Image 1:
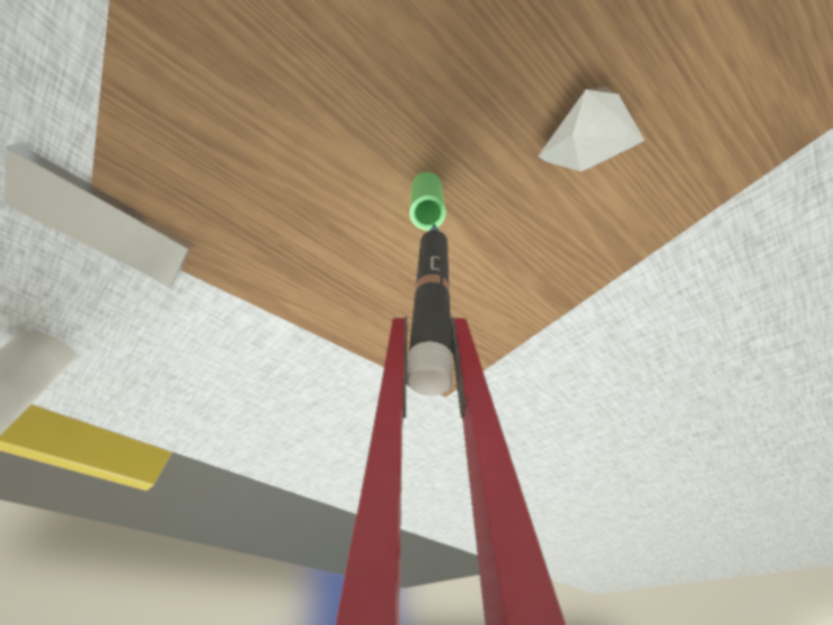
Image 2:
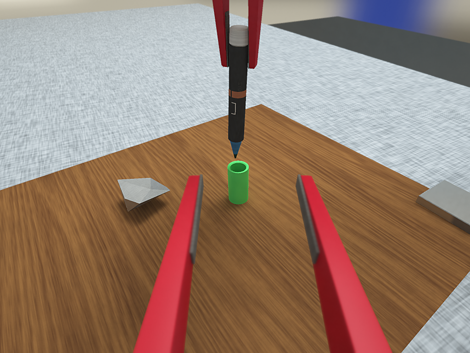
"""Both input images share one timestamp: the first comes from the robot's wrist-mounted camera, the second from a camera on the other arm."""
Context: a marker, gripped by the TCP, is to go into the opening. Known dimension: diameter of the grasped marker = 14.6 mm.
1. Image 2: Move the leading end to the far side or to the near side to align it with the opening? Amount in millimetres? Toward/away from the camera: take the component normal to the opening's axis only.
Near side, 4.5 mm

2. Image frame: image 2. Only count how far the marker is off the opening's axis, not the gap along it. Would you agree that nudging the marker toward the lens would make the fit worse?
No
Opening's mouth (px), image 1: (427, 213)
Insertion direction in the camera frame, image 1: [0.01, -0.67, 0.75]

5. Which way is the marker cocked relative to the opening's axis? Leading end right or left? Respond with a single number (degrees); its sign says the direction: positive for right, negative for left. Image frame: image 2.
-2.4

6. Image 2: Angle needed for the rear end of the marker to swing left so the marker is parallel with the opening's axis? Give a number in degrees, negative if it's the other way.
+2.4
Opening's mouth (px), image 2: (238, 166)
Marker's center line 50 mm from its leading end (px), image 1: (433, 270)
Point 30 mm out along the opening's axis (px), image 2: (237, 140)
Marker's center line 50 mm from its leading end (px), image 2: (236, 111)
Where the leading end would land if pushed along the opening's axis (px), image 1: (434, 219)

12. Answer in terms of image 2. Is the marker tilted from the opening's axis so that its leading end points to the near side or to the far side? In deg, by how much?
Far side, 3.1 degrees
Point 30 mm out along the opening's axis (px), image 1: (429, 238)

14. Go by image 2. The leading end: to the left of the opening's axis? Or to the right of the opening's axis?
Left

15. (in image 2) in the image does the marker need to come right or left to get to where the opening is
right
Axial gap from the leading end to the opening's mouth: 7.5 mm
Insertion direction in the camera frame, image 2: [0.02, 0.79, 0.61]
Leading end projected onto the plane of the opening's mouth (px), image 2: (235, 164)
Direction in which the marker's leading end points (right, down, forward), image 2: [-0.03, 0.76, 0.65]
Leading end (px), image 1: (434, 224)
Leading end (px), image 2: (235, 157)

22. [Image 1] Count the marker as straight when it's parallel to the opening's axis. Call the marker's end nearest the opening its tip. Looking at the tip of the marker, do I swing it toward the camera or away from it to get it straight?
Toward

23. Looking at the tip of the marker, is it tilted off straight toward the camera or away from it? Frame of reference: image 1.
Away
